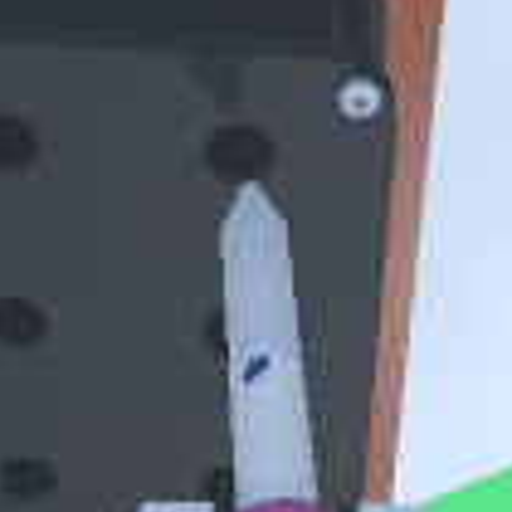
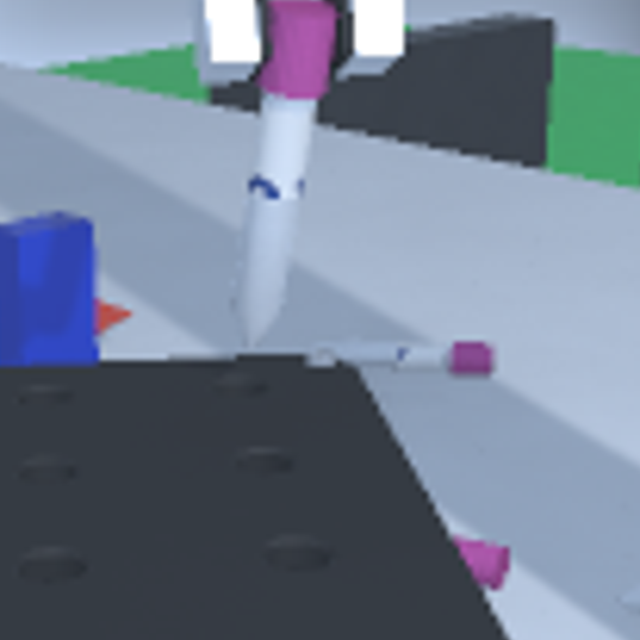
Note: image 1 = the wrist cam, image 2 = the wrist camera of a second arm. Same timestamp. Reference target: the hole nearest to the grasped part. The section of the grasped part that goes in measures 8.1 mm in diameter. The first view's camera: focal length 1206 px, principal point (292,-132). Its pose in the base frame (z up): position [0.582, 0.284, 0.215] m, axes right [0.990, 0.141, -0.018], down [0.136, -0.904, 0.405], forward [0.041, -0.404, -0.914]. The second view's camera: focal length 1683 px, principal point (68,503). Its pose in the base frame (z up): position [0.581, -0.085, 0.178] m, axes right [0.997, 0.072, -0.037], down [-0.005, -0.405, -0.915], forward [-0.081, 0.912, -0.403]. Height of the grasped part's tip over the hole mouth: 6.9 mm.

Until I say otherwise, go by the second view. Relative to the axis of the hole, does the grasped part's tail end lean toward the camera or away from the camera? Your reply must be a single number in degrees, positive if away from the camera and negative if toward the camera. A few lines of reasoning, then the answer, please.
If it were straight, the grasped part would be seen about 71° from end-on
It's seen about 63° from end-on
Its tail end leans 71 - 63 = 8° toward the camera, so its tip points away from the camera
=> -8

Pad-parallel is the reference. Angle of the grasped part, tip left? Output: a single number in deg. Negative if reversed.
6

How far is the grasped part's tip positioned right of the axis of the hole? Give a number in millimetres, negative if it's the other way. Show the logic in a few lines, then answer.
Tip at (248,347), hole at (238,386)
Gap along the axis ≈ 6.9 mm
Pushed straight in, it lands at (248,386)
Its miss has a component of 10.3 px right
Scale that way ≈ 6.01 px/mm
Offset = 10.3 / 6.01 = 1.7 mm
=> 1.7

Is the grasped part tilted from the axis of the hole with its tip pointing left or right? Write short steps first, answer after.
Tip at (248,347)
50 mm back along its center line: (297,50)
If it were straight, that would be at (250,37)
The difference has a component of 46.1 px right
At about 6.64 px/mm, that's 46.1 / 6.64 = 6.9 mm
Its tail end leans asin(6.9 / 50) = 8° that way, so its tip points left
=> left
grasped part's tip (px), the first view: (250,187)
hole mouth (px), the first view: (239,154)
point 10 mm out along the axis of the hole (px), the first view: (235,202)
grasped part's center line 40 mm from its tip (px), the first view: (275,483)
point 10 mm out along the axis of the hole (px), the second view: (238,329)
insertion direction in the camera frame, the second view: [0.04, 0.91, 0.40]
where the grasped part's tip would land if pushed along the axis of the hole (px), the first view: (252,154)
